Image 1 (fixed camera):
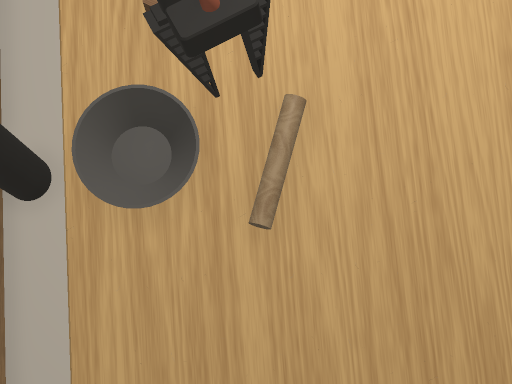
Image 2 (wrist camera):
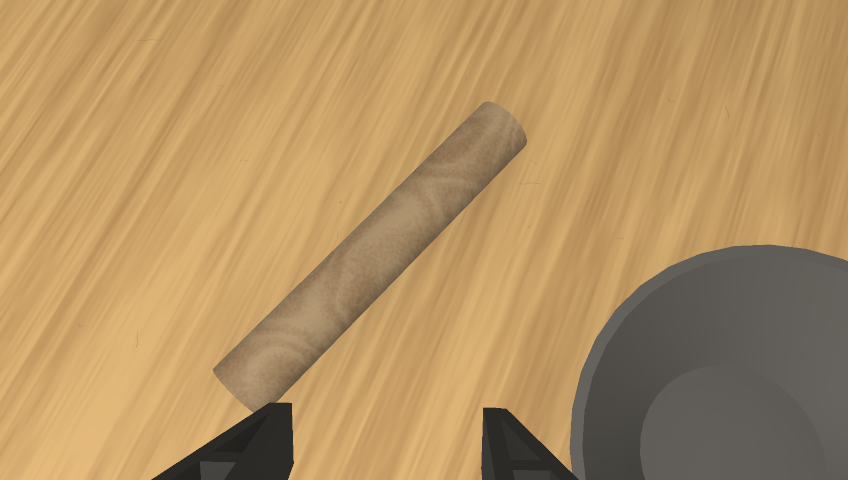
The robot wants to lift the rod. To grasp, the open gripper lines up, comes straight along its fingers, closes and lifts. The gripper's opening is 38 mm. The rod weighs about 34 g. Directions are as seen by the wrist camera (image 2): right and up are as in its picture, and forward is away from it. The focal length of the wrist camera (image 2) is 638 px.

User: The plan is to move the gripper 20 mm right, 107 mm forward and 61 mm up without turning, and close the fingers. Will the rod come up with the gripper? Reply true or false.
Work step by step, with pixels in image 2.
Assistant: Open fingertips: [406, 180] and [510, 181]
Their height above the table: 14 mm
Way in: a finger hits the rod at [404, 203].
Answer: false

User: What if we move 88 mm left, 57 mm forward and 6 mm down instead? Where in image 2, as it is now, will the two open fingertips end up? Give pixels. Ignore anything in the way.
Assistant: [30, 395] and [159, 398]

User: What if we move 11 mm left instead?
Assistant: [240, 433] and [429, 438]
